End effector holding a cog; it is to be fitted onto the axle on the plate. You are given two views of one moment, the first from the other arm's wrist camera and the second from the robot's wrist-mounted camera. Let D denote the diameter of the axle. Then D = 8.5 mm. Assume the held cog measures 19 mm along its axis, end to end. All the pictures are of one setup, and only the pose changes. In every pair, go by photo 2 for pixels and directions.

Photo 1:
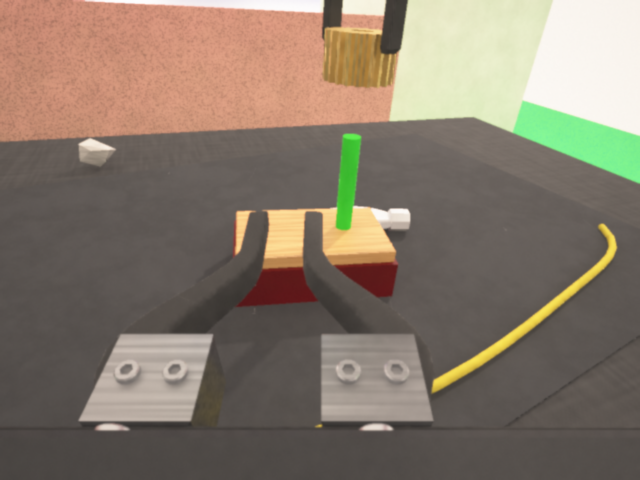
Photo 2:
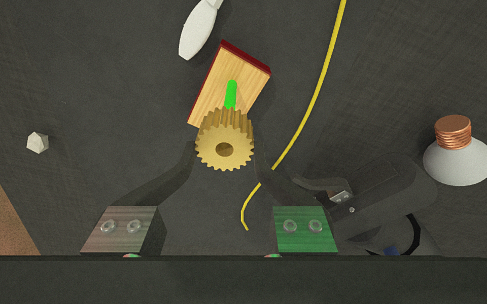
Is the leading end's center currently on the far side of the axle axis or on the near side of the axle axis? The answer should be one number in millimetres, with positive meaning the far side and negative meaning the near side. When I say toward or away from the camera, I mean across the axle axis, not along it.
0.0
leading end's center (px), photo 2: (226, 129)
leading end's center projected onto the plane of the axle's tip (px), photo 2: (229, 110)

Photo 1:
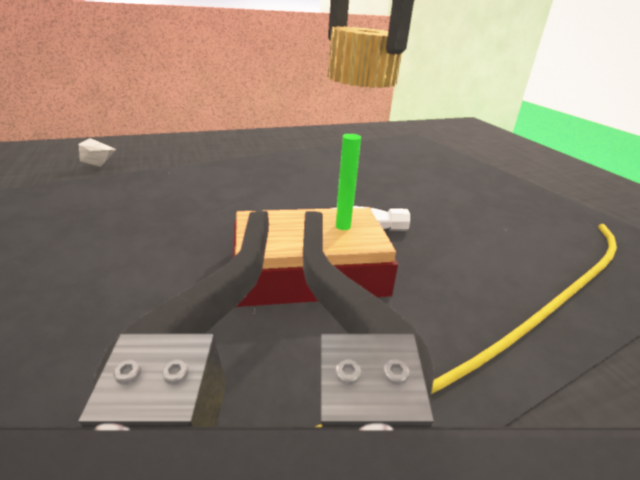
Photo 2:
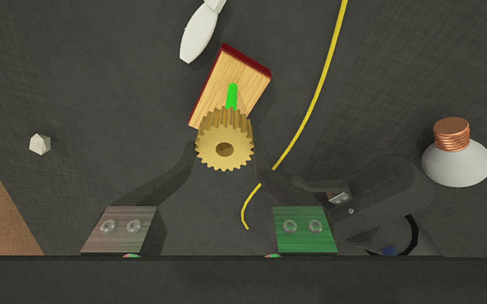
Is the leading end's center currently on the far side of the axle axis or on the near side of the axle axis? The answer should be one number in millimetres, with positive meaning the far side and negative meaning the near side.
-3.6
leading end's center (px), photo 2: (226, 129)
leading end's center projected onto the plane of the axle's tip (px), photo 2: (228, 110)

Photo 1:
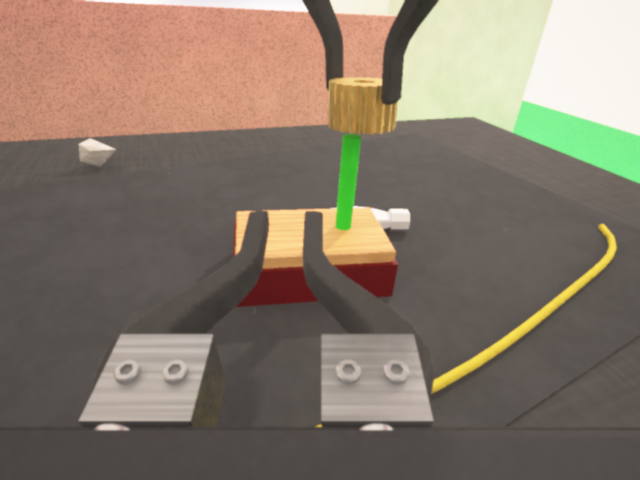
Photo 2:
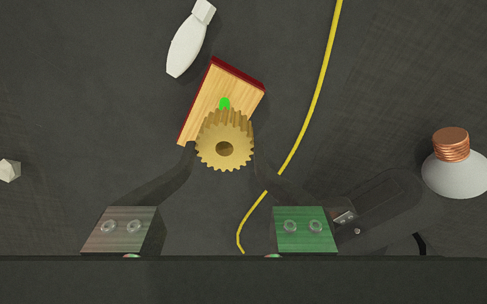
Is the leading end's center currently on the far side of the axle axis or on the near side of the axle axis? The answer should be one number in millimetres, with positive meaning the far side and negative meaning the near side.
-3.0
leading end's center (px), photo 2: (227, 130)
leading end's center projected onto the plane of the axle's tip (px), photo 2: (227, 126)

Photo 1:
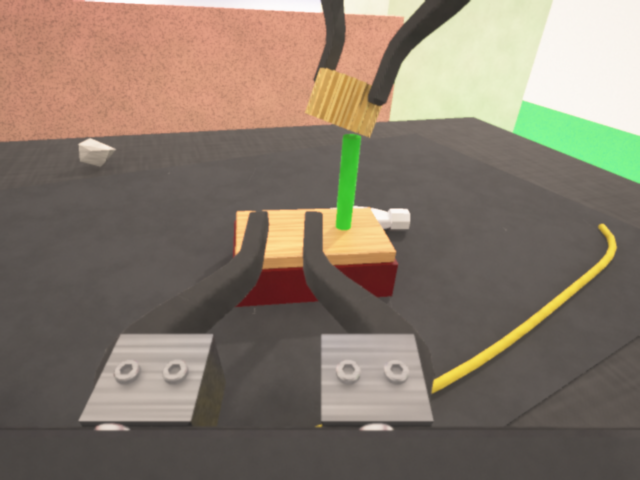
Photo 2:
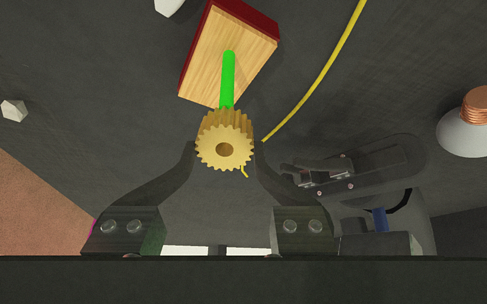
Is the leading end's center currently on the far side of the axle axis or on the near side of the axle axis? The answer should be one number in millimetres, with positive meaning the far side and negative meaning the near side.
+9.6
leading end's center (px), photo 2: (226, 129)
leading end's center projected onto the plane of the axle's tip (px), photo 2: (227, 120)

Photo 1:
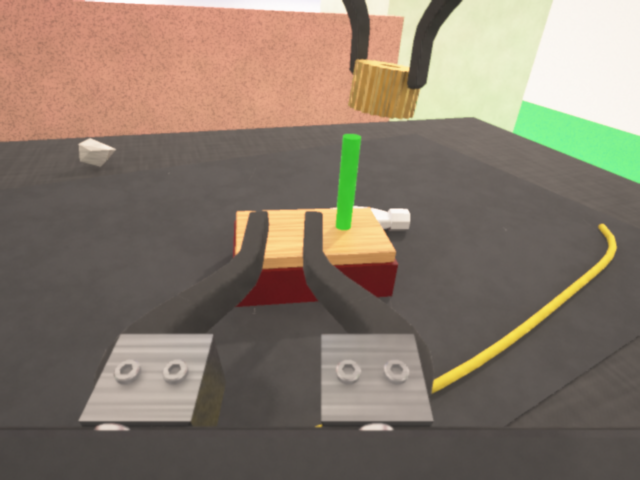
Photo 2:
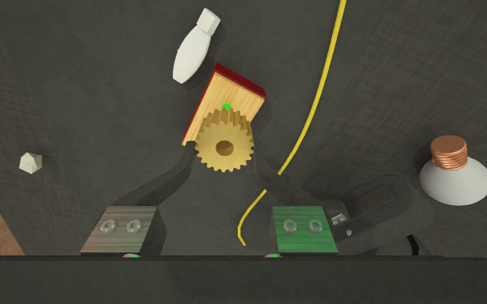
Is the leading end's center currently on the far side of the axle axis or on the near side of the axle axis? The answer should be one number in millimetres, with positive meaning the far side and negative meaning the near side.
-13.4
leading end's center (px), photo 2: (226, 131)
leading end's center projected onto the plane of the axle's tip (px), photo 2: (227, 122)
